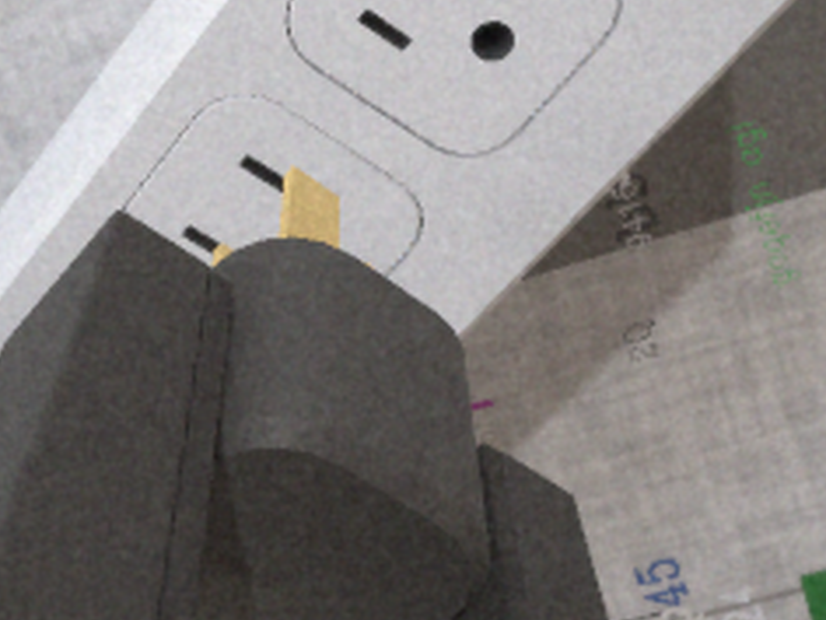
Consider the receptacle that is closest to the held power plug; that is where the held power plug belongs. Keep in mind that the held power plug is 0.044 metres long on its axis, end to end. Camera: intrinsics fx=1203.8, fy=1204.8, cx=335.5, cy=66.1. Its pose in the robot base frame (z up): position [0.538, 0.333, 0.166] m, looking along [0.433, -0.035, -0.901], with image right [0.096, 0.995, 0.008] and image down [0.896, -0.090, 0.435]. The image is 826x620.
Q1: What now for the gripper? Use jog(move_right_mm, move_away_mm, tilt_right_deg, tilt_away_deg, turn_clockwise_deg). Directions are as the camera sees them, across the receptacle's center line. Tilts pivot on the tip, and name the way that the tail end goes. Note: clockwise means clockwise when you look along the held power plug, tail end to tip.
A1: jog(-5.3, 9.5, 1, -1, -2)

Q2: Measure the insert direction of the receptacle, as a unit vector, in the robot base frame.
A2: [0.00, 0.00, -1.00]

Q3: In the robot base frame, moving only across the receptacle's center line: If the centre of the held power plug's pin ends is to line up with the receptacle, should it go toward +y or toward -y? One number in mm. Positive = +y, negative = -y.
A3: -6.7

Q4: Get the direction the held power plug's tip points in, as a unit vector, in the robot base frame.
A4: [-0.01, 0.02, -1.00]

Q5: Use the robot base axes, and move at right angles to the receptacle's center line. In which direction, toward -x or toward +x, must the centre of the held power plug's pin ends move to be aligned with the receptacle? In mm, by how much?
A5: 8.6 mm +x
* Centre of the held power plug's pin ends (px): (313, 247)
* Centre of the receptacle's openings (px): (269, 229)
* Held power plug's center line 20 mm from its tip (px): (307, 369)
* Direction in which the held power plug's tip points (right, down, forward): [0.01, -0.45, 0.89]
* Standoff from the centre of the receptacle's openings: 17.4 mm
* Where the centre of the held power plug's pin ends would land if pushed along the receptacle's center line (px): (314, 166)
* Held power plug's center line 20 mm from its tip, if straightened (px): (311, 367)
